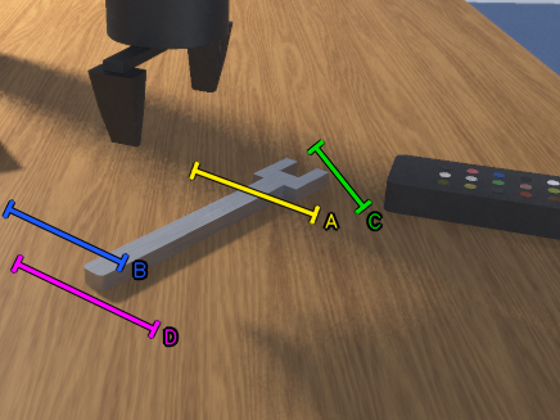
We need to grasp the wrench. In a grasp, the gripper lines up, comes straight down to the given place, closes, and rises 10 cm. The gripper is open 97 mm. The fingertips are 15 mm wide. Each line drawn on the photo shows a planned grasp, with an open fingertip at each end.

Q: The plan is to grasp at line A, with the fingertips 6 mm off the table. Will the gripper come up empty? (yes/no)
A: no
